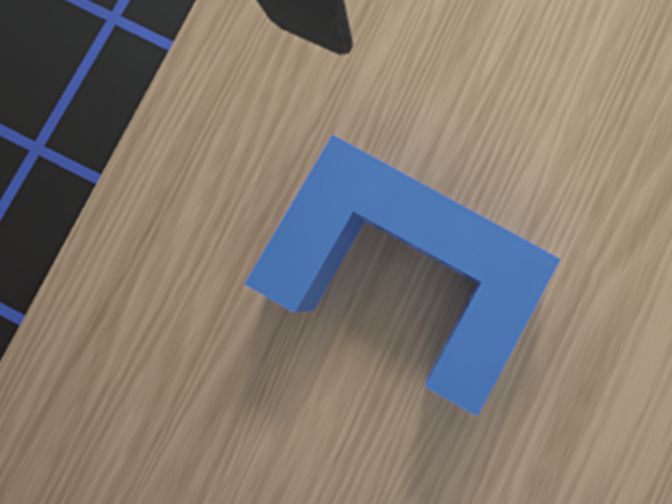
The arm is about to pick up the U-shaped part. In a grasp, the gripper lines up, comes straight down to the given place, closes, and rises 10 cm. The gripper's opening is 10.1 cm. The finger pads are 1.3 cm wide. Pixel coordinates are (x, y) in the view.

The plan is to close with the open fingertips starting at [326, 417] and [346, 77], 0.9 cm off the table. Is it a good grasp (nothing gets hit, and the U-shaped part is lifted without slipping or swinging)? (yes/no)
yes
